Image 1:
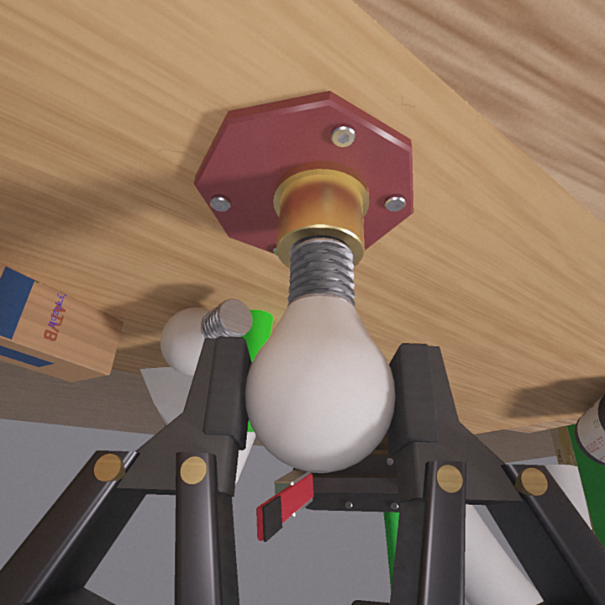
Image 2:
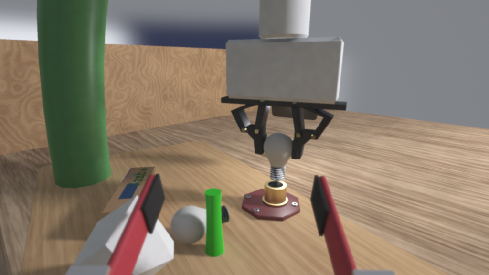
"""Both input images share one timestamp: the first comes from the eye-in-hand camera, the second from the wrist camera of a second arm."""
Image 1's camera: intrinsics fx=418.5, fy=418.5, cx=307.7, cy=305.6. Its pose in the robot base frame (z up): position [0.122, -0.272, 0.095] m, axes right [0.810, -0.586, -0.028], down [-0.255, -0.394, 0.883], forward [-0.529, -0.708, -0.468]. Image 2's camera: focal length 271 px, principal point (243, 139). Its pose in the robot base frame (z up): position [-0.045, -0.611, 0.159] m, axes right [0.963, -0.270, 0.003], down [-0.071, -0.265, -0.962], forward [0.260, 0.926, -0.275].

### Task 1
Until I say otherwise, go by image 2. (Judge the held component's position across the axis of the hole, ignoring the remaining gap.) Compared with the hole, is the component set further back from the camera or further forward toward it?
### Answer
Further back
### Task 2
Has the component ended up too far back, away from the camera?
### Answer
Yes
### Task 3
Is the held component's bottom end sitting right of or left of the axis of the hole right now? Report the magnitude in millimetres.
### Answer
Right, 1.7 mm
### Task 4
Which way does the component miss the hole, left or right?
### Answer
right
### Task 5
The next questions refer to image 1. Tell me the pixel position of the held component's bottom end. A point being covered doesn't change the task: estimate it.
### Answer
(321, 255)
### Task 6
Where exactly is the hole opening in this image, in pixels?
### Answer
(320, 254)
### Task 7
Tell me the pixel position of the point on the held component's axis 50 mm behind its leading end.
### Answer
(318, 453)
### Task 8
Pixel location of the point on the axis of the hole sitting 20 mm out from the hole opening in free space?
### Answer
(319, 317)
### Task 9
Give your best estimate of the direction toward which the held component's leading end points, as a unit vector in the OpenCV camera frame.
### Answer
[0.03, -0.88, 0.47]
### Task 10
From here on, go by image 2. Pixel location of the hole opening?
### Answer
(275, 184)
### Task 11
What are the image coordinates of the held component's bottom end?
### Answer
(277, 178)
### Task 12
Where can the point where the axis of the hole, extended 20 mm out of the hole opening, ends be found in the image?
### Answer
(276, 167)
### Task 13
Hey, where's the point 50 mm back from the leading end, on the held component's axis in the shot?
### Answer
(279, 136)
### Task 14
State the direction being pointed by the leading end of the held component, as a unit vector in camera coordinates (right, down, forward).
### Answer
[0.00, 0.96, 0.27]
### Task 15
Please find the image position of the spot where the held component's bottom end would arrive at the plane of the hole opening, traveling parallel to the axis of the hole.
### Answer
(277, 182)
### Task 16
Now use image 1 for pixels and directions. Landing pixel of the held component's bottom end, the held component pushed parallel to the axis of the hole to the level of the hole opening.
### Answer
(322, 241)
